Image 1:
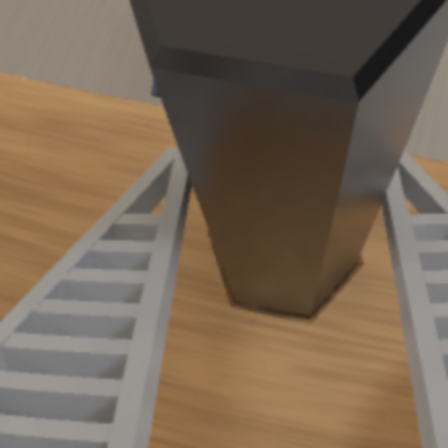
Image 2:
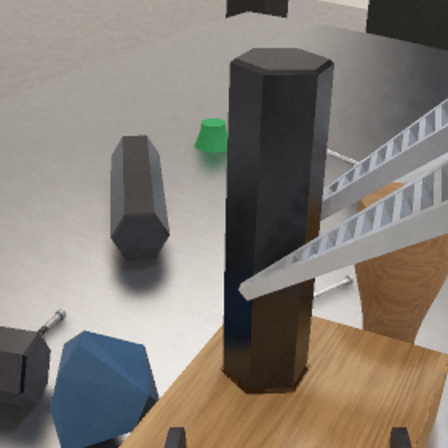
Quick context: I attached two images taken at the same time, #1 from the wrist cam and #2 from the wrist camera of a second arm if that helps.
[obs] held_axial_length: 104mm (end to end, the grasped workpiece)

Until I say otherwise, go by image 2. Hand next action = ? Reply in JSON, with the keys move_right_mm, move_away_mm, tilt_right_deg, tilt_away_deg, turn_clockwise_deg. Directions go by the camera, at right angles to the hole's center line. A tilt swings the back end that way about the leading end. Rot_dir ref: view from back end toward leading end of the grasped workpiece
{"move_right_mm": 0.1, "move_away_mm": 0.1, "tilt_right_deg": 1, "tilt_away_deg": 0, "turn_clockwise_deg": 2}
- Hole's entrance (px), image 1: (285, 248)
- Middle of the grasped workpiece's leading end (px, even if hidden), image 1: (285, 248)
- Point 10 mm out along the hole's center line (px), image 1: (285, 237)
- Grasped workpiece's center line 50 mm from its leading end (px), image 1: (285, 166)
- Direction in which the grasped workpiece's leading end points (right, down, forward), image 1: [0.00, 0.44, 0.90]
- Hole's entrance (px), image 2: (265, 368)
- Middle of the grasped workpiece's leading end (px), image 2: (265, 367)
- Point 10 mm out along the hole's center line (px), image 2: (267, 343)
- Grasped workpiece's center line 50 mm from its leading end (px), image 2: (272, 234)
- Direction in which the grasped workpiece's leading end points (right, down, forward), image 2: [-0.06, 0.79, 0.61]
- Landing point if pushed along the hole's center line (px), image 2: (265, 368)
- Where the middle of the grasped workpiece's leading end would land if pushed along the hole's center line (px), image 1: (285, 248)
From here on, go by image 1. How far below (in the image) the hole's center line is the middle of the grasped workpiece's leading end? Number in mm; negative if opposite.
0
